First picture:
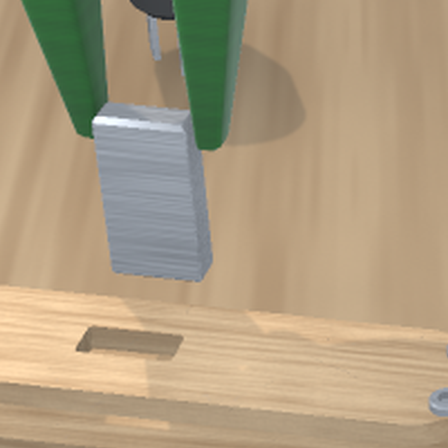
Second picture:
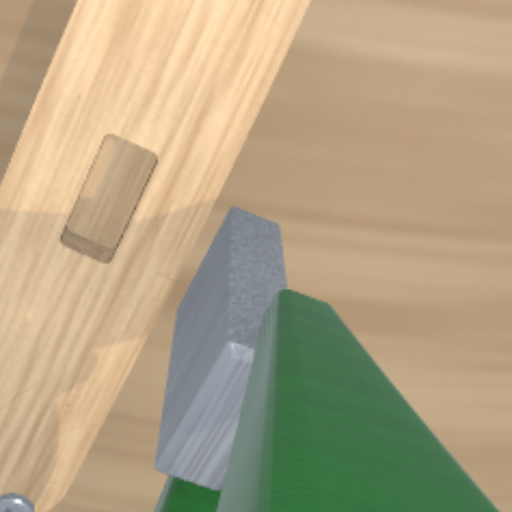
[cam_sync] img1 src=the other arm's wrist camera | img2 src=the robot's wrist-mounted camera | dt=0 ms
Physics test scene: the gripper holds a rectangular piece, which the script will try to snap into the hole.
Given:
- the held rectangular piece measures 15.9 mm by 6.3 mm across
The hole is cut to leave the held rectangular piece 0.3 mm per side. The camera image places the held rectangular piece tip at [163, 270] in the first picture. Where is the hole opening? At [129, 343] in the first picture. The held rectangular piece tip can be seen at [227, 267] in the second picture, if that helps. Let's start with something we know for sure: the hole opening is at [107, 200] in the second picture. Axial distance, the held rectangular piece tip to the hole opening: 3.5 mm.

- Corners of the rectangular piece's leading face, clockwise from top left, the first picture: [127, 257], [209, 266], [199, 283], [116, 273]
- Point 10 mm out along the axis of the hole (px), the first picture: [123, 294]
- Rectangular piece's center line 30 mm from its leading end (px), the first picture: [145, 120]
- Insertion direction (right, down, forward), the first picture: [-0.04, 0.86, 0.51]
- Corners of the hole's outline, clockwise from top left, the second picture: [106, 131], [160, 155], [109, 266], [57, 243]
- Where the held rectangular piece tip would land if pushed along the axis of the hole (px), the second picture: [228, 254]
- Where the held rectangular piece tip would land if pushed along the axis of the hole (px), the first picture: [165, 286]
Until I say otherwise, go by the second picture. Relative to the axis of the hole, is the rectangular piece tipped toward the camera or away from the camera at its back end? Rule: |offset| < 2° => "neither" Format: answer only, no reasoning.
neither
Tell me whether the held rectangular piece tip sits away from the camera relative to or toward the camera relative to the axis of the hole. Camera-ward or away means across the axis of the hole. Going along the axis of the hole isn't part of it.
Away
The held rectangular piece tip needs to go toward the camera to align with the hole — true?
Yes
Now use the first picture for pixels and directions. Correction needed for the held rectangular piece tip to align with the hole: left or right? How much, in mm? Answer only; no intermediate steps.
Left, 6.8 mm
